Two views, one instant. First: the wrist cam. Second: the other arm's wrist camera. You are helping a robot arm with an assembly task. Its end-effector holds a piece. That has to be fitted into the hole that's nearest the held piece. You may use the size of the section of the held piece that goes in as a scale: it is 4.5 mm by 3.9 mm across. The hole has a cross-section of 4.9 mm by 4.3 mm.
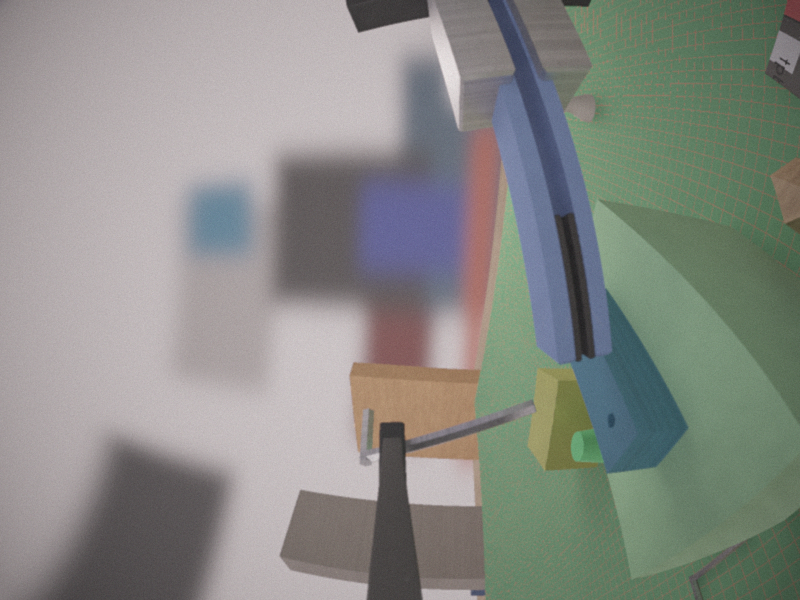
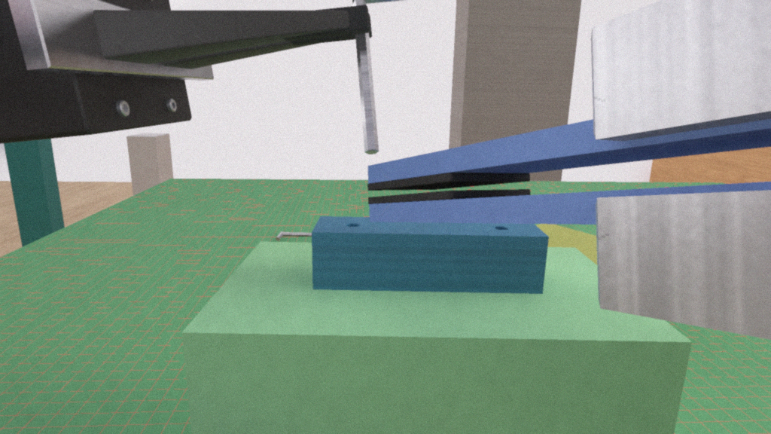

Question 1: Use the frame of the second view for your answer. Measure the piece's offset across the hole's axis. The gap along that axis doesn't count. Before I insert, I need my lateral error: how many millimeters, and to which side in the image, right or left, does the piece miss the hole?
5.9 mm, right
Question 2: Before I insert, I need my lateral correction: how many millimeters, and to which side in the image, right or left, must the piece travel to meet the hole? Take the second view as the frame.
5.9 mm, left
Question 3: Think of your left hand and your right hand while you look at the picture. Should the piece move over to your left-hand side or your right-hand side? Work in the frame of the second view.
It should move over to the left-hand side.
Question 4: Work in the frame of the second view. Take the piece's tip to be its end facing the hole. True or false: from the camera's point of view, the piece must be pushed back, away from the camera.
True
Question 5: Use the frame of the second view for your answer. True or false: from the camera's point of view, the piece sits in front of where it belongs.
True
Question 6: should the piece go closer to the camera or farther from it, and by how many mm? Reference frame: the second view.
farther from the camera, 0.9 mm
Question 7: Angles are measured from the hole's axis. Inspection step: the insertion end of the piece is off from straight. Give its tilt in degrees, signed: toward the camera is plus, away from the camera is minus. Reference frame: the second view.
25.7°
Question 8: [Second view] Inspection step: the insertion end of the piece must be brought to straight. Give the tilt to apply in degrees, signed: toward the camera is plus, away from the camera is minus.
-25.7°
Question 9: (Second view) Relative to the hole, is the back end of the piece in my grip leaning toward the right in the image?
No
